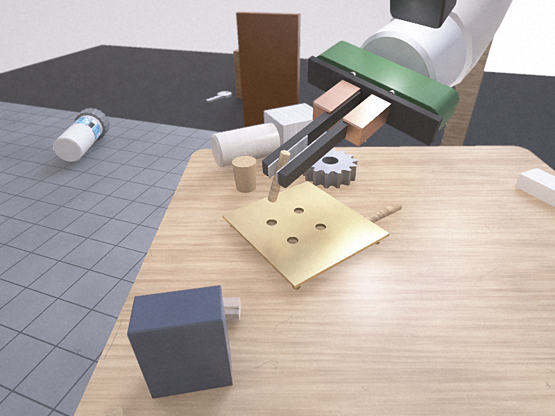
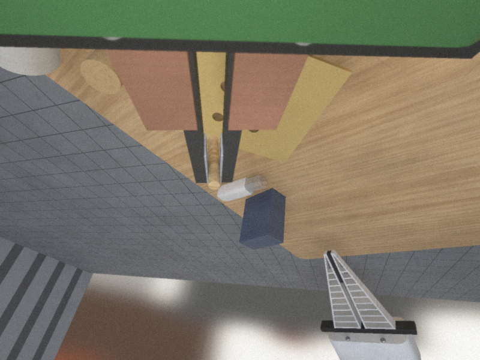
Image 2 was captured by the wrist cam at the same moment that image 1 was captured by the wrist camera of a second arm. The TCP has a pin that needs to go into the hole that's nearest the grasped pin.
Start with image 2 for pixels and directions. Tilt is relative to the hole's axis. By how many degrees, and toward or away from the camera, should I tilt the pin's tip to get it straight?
10.5 degrees, toward the camera.
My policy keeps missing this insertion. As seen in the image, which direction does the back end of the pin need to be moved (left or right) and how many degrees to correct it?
Left, 10.4 degrees
